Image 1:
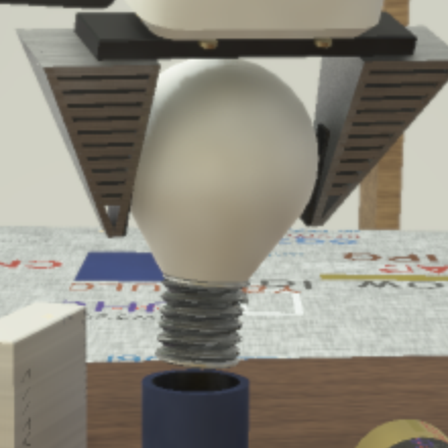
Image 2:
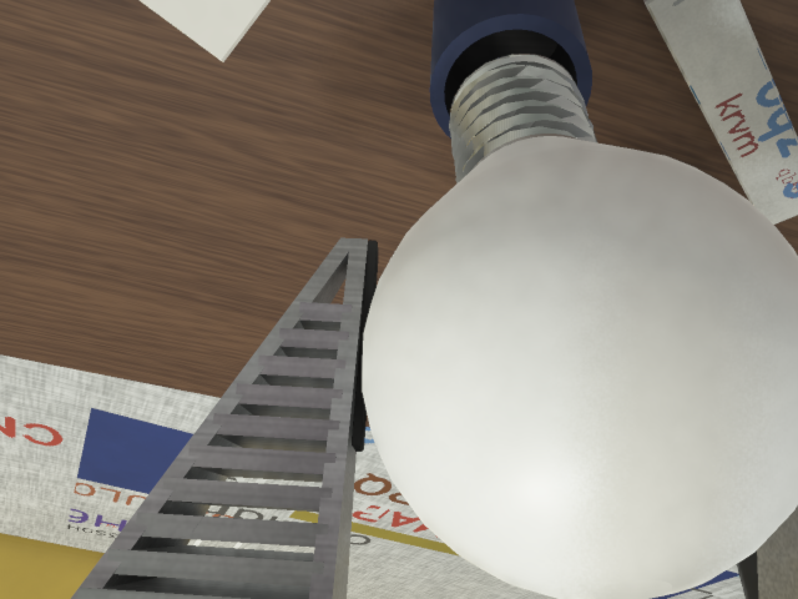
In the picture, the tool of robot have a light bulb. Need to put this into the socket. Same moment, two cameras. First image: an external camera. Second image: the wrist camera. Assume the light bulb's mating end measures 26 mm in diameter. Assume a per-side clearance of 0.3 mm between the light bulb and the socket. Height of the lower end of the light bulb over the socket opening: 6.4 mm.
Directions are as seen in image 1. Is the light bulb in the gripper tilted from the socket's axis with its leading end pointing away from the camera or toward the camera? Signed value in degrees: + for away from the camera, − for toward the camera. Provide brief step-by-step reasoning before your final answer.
If it were straight, the light bulb would be seen about 77° from end-on
It's seen about 79° from end-on
Its back end leans 79 - 77 = 2° away from the camera, so its leading end points toward the camera
Final answer: -2

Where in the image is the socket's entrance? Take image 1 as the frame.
(195, 381)

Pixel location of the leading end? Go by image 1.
(196, 360)

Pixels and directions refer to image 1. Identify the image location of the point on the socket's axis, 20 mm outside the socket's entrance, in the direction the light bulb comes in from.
(196, 315)

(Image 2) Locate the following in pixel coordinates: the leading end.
(513, 110)

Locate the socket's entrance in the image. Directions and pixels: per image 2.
(509, 92)

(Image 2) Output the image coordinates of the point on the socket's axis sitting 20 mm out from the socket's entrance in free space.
(515, 153)

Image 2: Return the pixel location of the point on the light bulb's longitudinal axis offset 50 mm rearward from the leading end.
(562, 308)

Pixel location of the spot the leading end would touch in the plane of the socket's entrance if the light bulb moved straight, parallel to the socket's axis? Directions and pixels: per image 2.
(511, 92)

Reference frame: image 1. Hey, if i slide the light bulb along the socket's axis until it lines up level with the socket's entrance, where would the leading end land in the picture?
(196, 381)

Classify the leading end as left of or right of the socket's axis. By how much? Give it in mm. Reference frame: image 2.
right, 0.3 mm
